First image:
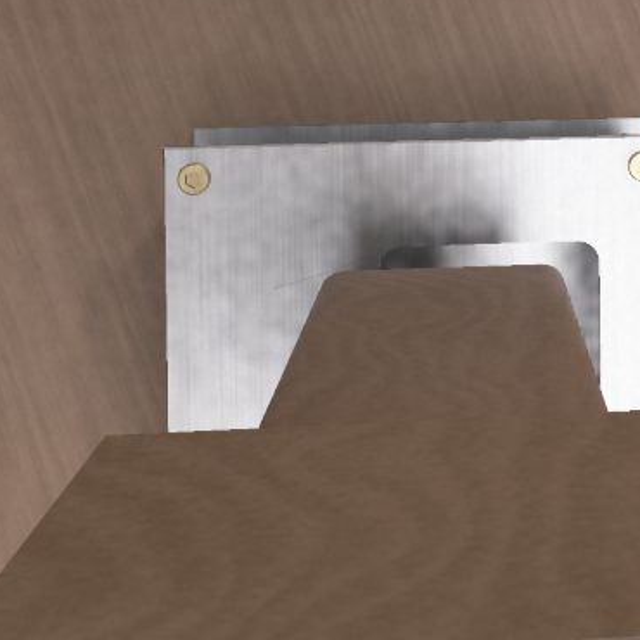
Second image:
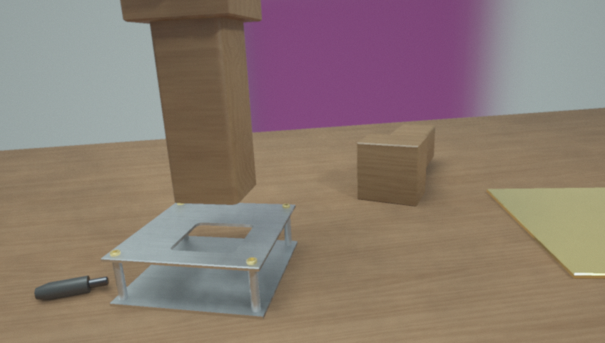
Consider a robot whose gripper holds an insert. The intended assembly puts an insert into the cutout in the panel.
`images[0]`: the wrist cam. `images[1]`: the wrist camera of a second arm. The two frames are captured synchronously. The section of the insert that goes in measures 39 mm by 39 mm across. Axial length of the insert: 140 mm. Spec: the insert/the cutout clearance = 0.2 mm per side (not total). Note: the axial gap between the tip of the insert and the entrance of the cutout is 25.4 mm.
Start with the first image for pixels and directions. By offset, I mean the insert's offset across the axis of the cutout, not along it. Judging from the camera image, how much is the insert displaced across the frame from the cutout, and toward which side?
8.0 mm toward the left
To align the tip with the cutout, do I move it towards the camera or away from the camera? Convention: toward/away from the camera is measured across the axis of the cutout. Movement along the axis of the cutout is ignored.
Away
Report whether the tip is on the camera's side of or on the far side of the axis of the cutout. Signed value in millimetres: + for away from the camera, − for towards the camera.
-1.8
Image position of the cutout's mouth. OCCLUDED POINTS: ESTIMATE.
(491, 353)
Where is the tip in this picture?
(444, 389)
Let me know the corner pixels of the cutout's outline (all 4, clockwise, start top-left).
(378, 247), (599, 240), (602, 457), (381, 469)
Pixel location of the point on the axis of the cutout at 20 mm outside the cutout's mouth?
(494, 387)
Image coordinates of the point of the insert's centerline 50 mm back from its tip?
(440, 513)
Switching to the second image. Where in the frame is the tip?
(217, 192)
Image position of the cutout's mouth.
(214, 236)
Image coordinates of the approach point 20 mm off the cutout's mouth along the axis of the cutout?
(210, 205)
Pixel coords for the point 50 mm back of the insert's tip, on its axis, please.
(208, 109)
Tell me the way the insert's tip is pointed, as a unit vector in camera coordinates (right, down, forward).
[0.04, 0.96, 0.28]
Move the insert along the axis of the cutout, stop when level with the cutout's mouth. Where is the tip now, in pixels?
(221, 231)
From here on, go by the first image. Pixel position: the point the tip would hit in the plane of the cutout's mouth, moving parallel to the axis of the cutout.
(446, 346)
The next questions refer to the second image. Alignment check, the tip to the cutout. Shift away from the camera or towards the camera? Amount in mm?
Towards, 6.6 mm
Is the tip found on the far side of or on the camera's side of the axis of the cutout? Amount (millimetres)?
Far side, 6.6 mm
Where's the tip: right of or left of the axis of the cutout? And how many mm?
Right, 4.9 mm
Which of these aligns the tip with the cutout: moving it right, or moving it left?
Left
